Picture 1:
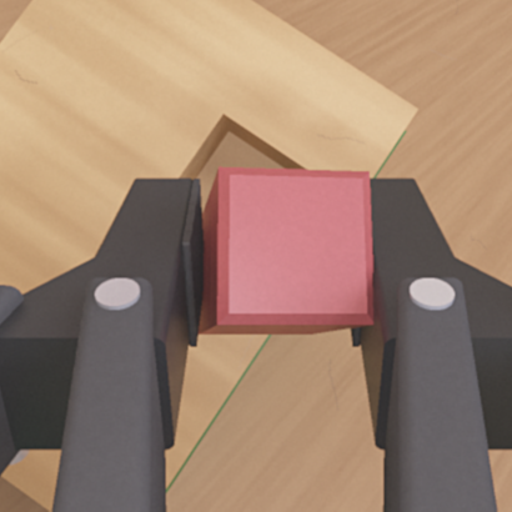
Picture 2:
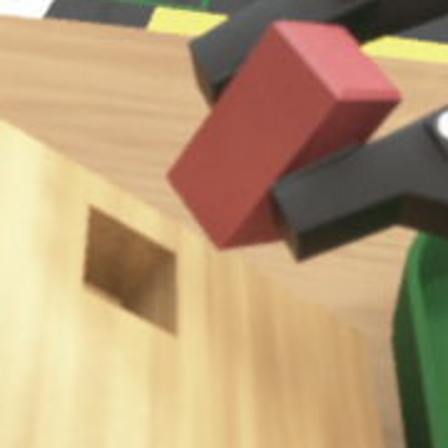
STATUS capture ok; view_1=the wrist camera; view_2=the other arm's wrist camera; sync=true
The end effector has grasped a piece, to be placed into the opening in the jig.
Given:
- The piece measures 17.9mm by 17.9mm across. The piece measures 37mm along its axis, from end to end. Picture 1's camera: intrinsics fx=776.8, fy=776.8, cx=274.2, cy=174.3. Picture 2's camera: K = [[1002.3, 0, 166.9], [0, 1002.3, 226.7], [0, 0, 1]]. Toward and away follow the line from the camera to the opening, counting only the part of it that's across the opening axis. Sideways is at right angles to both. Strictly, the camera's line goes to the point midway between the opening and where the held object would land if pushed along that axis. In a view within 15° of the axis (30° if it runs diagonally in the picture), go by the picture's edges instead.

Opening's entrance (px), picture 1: x=238, y=191
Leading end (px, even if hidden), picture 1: x=255, y=277
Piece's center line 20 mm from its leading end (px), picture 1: x=274, y=262
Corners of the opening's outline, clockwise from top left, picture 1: x=223, y=113, x=317, y=176, x=253, y=272, x=158, y=207
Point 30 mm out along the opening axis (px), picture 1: x=228, y=169
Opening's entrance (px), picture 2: x=132, y=269
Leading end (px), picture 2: x=222, y=213
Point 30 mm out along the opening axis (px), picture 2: x=247, y=169
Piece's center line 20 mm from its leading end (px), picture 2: x=283, y=133
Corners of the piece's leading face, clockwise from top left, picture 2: x=170, y=184, x=227, y=180, x=273, y=241, x=216, y=249
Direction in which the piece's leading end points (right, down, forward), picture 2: [-0.49, 0.67, 0.56]
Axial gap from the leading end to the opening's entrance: 12.5 mm
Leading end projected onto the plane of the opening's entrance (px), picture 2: x=178, y=250
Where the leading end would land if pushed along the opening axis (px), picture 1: x=256, y=277
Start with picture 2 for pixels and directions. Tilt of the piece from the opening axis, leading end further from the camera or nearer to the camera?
Further
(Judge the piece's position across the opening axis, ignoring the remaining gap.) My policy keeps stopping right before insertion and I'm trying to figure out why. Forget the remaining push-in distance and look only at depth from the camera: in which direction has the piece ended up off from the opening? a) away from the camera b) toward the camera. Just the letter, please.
a
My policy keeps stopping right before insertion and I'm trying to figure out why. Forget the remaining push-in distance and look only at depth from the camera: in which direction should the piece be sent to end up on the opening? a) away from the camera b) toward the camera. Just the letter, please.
b
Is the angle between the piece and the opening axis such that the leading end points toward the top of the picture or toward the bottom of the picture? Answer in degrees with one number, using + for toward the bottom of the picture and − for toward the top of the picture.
10
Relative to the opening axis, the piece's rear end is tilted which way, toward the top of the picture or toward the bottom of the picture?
Up
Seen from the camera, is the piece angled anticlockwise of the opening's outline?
Yes
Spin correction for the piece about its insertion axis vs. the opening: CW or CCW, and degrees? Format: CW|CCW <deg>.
CW 34
